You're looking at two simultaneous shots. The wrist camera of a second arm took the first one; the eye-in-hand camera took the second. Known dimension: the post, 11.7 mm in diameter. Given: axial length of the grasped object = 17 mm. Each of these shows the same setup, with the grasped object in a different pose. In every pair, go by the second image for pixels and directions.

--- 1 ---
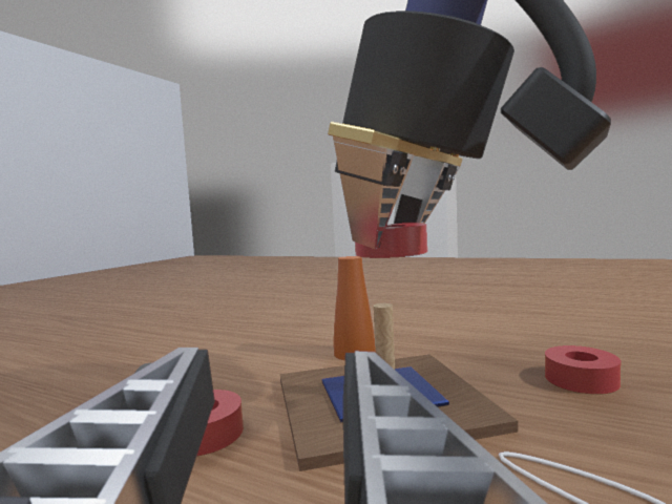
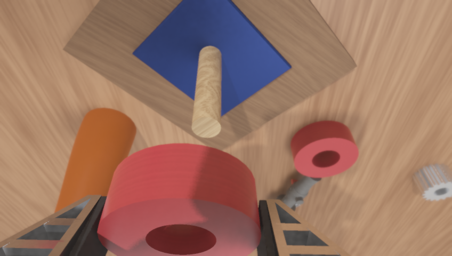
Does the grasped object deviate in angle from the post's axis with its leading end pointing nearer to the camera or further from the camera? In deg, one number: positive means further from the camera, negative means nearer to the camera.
0

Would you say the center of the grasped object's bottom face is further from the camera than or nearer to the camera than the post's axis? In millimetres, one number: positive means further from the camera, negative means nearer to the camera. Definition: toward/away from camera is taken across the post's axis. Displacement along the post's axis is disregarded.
-4.1

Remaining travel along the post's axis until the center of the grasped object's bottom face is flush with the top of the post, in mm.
31.7 mm

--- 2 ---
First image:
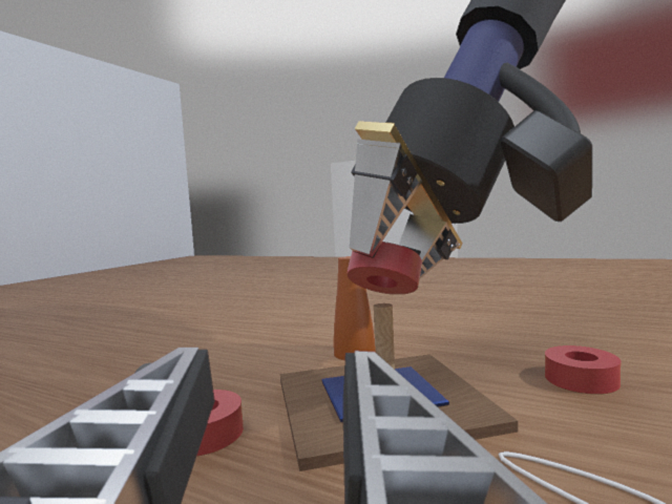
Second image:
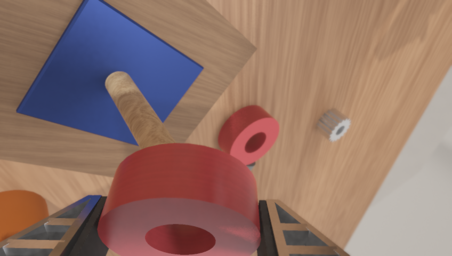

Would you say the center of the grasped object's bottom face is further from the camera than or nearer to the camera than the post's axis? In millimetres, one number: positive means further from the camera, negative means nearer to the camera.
-0.1

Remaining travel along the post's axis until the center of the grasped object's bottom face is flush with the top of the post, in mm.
14.7 mm

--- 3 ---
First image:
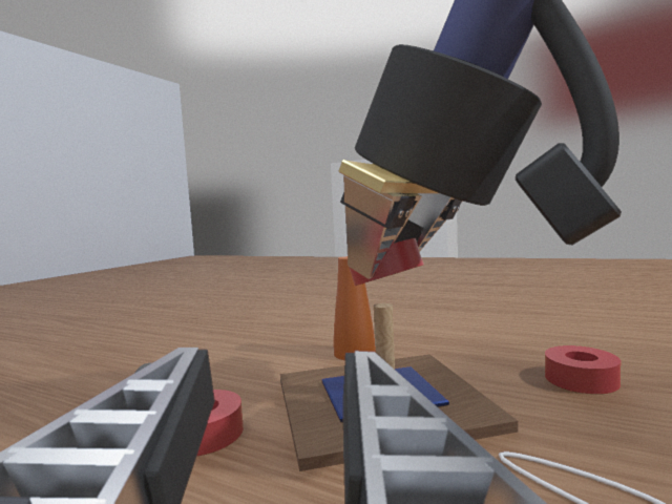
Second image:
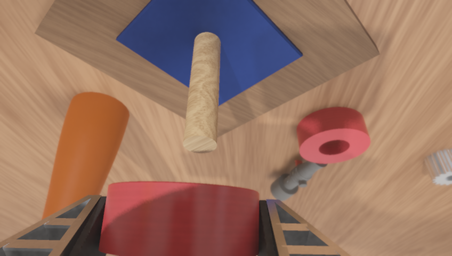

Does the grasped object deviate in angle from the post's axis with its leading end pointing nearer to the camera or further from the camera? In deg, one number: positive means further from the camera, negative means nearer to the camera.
-18

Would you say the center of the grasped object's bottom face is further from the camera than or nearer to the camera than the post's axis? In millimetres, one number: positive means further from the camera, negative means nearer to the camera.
-3.2

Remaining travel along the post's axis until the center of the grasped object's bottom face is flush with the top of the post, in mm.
18.2 mm
